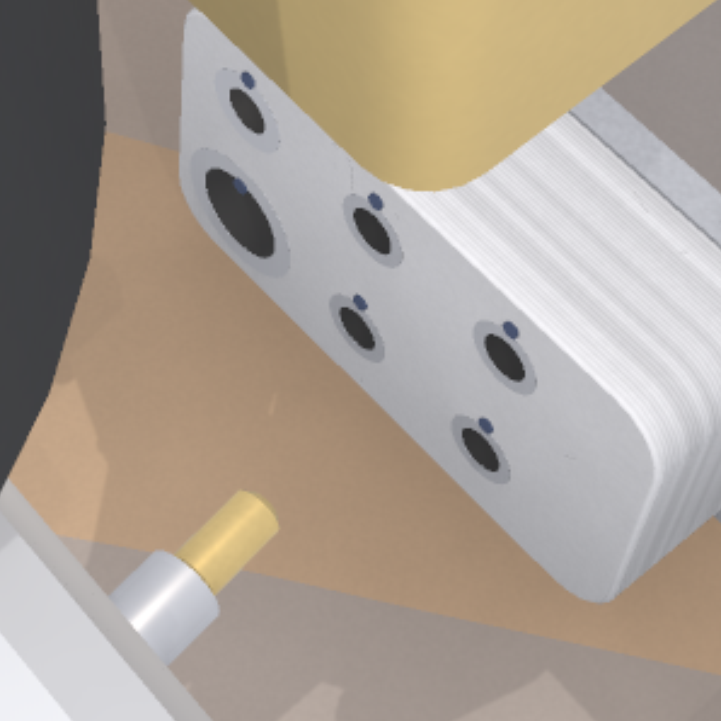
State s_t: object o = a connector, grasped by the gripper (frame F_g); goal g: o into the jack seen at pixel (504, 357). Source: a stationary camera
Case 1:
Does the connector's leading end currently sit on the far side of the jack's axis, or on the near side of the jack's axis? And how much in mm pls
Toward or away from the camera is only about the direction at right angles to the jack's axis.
near side, 7.6 mm
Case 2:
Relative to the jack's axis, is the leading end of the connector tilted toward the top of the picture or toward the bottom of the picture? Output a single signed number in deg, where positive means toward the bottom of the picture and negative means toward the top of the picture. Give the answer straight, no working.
-7
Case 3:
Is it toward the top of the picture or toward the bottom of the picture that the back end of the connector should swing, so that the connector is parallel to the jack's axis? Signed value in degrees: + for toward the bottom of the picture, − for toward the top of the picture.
-7
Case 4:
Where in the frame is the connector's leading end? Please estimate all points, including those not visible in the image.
(262, 506)
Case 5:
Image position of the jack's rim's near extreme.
(514, 350)
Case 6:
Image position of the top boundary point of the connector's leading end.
(248, 491)
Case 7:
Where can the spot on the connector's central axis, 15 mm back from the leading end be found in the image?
(157, 612)
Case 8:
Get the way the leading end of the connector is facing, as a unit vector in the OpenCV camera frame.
[0.67, -0.64, 0.38]
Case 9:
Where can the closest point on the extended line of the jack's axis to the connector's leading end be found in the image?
(261, 545)
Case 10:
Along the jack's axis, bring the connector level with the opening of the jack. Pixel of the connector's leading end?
(513, 314)
